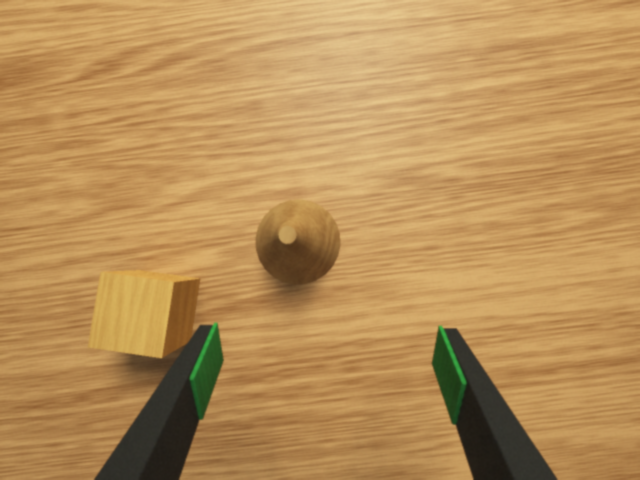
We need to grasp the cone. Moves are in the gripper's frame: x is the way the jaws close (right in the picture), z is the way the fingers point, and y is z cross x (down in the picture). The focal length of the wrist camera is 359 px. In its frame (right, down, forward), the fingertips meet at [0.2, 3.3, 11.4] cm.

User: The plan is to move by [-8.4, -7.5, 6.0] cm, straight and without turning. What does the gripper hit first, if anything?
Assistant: Nothing

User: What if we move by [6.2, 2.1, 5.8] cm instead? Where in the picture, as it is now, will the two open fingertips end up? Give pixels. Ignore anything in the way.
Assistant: [384, 292] and [525, 294]

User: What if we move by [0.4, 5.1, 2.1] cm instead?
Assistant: [258, 397] and [414, 400]

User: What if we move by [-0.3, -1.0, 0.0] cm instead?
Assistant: [208, 315] and [430, 318]

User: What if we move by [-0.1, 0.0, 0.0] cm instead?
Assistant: [219, 341] and [432, 344]

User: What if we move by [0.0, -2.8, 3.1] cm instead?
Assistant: [234, 223] and [422, 224]

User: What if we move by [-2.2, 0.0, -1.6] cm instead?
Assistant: [128, 380] and [370, 384]

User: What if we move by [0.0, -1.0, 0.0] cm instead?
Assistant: [217, 316] and [439, 319]

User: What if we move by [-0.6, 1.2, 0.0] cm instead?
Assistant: [207, 369] and [410, 372]
